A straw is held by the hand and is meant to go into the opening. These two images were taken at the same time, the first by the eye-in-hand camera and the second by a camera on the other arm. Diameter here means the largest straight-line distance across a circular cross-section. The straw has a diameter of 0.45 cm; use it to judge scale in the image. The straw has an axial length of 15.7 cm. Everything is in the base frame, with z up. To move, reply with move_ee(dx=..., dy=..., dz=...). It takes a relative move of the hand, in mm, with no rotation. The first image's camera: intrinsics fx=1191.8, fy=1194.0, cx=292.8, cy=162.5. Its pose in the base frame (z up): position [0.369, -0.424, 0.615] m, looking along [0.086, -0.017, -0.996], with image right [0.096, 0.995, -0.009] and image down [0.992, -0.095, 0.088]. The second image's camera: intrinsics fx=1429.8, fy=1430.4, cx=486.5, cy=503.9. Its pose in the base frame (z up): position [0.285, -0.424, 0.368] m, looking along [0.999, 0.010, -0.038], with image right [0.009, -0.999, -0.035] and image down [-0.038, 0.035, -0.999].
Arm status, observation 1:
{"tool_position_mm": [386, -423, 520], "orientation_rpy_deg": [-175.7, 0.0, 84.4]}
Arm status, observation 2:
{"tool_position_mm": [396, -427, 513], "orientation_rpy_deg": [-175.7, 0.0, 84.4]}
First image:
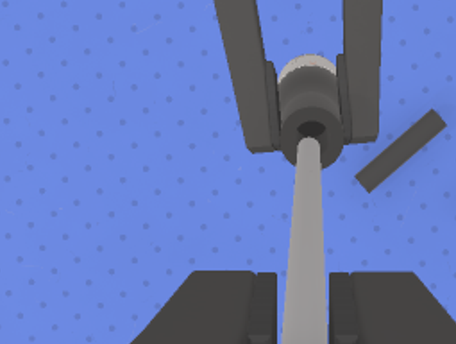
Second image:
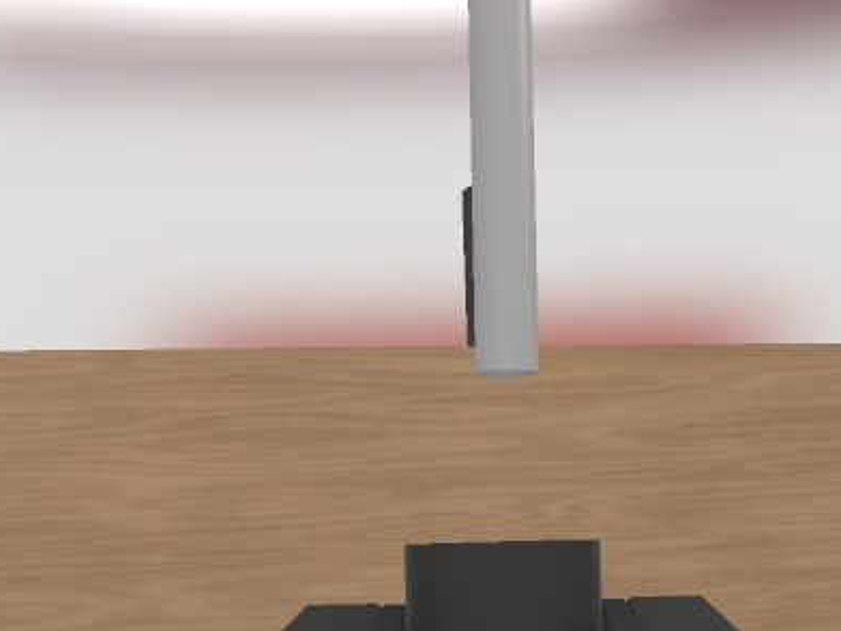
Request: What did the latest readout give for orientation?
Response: [-175.7, 0.0, 84.4]
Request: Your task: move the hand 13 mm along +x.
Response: move_ee(dx=13, dy=0, dz=0)
